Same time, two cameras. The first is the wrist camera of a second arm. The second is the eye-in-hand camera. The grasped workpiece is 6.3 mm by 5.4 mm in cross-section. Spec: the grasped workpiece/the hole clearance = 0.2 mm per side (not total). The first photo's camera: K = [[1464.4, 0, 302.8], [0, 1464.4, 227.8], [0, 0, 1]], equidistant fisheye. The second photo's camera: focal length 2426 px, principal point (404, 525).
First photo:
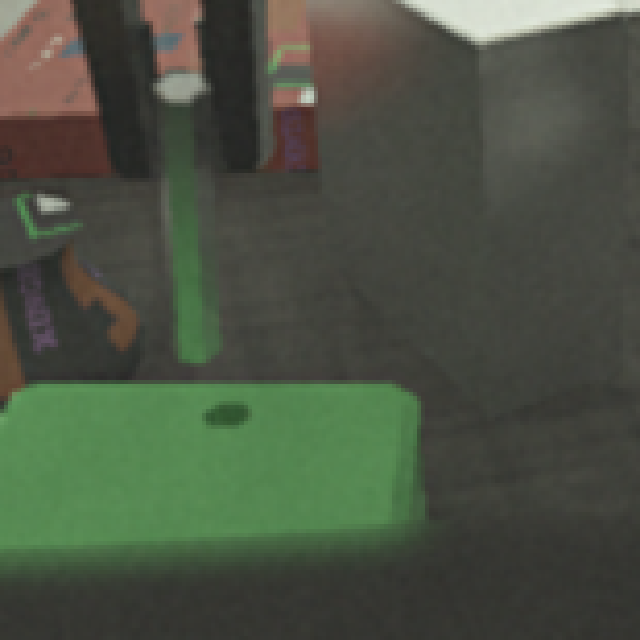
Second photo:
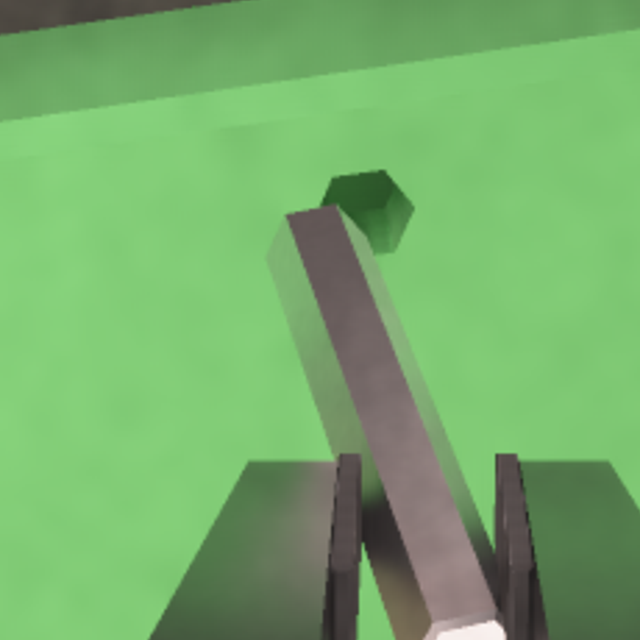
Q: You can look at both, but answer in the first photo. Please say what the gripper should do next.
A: Tilt the grasped workpiece's tail end 4 deg left and 11 deg to the far side, pivoting on its tip. Shift the grasped workpiece 2.8 mm right and 2.9 mm to the near side. Then guide it straight in.
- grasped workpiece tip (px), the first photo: (196, 350)
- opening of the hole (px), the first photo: (227, 415)
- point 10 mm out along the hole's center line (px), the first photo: (218, 348)
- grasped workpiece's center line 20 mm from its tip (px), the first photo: (189, 223)
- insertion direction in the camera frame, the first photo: [0.09, 0.89, 0.45]
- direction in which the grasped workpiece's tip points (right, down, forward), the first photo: [0.00, 0.80, 0.60]
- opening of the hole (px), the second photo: (363, 215)
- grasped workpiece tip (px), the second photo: (314, 244)
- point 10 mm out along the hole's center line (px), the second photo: (377, 278)
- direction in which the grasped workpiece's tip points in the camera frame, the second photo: [-0.22, -0.61, 0.76]
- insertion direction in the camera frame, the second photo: [-0.09, -0.49, 0.86]
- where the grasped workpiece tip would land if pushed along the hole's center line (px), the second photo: (306, 191)
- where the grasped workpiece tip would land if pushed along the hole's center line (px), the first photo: (204, 405)
